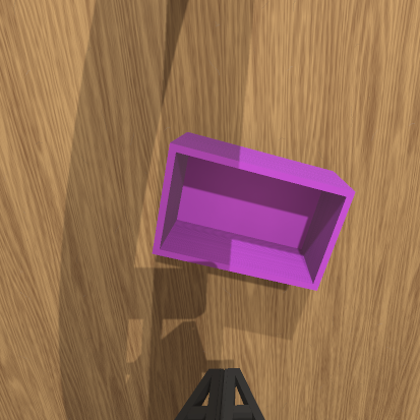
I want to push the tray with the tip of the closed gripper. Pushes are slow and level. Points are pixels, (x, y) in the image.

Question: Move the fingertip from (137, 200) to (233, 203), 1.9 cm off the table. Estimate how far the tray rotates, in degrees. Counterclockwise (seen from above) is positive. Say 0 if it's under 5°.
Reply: 0

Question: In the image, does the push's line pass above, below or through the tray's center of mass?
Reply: Through it

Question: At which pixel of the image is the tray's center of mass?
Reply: (250, 206)

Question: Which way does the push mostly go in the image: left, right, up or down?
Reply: right
